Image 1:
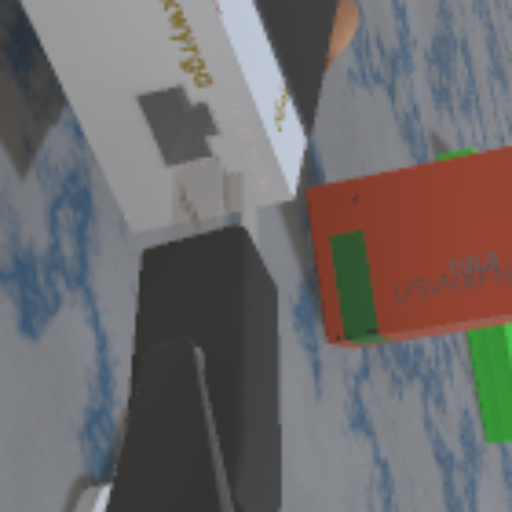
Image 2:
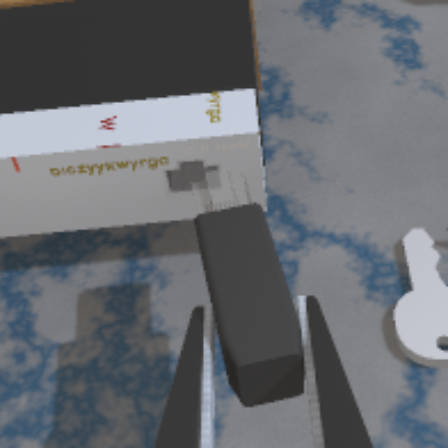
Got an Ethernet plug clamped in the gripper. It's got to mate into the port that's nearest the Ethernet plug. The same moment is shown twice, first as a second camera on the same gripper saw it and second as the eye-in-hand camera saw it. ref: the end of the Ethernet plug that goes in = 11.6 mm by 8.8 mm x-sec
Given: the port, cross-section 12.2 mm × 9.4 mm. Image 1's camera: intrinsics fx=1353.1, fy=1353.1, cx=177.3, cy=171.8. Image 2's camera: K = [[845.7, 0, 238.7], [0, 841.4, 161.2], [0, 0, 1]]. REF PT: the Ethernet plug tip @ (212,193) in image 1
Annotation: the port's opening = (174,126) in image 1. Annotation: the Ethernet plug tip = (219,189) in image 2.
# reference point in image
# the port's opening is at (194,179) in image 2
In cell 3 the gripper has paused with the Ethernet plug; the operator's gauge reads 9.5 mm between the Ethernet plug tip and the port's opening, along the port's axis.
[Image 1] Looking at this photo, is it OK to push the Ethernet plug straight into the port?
Not yet. Swing the Ethernet plug's rear end 10° to the left and 4° toward the viewer, pivoting on its tip. Shift the Ethernet plug 7.9 mm to the left and 2.1 mm toward the viewer. Then guide it straight in.
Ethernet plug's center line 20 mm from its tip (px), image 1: (209,299)
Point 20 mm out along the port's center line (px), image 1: (145,208)
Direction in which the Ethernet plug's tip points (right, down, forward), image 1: [0.04, -0.65, 0.75]
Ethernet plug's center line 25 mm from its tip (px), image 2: (239,265)
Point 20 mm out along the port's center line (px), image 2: (193,242)
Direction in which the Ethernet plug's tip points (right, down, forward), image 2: [-0.18, -0.58, 0.79]
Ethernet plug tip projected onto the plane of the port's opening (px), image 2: (218,160)
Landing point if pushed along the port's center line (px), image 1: (223,154)
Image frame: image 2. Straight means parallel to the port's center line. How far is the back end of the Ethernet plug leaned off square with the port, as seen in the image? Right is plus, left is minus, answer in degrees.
8°
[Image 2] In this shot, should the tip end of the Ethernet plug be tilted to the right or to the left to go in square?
It should be tilted to the right.
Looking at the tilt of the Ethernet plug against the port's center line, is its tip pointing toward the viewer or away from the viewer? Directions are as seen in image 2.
Away
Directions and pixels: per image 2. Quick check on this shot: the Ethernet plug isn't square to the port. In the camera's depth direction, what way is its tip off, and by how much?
Away from the camera, 7°
